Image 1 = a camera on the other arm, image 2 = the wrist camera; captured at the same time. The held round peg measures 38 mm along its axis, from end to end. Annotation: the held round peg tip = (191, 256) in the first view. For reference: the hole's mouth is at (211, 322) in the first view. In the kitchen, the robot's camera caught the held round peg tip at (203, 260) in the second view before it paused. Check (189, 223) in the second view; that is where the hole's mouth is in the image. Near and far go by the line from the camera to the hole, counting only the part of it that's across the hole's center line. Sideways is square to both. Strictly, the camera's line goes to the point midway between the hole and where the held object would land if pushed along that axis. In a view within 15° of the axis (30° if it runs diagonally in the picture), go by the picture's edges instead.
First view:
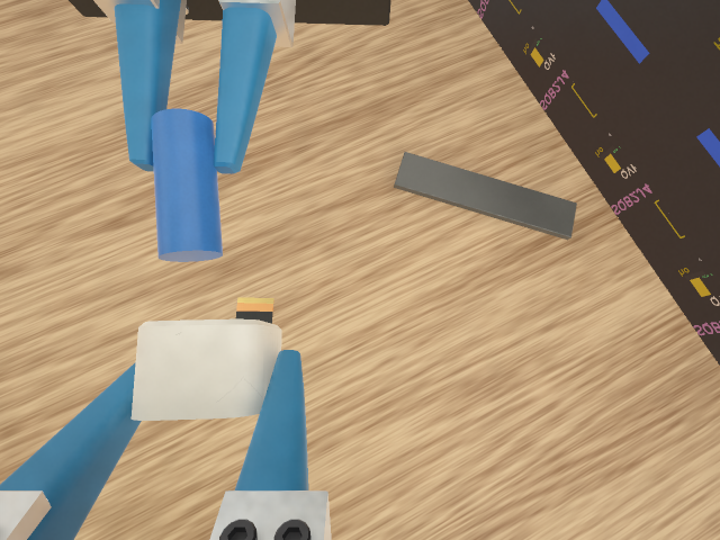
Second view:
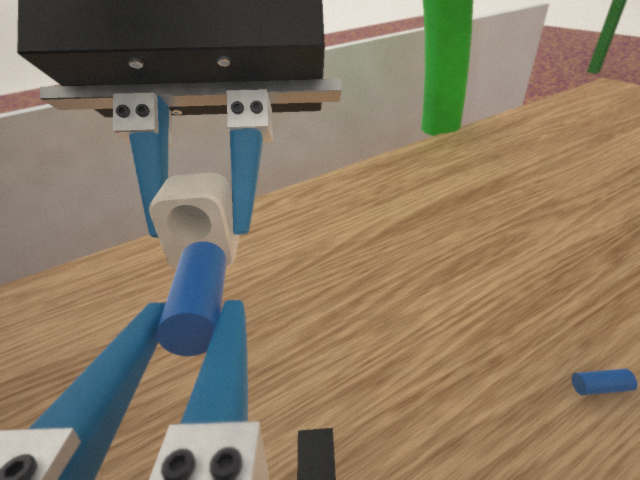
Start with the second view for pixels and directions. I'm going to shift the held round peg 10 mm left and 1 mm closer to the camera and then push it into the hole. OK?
No. Swing the held round peg's rear end 3 deg left and 6 deg farther from the camera, pivoting on its tip. Then make that move, and push it straight in.
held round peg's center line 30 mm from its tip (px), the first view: (185, 150)
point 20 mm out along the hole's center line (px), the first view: (215, 244)
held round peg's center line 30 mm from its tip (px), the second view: (192, 315)
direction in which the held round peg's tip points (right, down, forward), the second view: [-0.17, -0.49, 0.85]
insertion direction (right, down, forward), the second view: [-0.09, -0.55, 0.83]
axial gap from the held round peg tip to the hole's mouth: 18 mm
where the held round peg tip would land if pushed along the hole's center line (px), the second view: (212, 233)
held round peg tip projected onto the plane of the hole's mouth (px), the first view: (187, 324)
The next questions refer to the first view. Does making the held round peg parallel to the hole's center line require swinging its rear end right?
yes
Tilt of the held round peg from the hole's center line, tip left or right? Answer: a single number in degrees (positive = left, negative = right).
-6
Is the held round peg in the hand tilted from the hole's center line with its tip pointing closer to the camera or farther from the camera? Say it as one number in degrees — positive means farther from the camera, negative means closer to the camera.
1
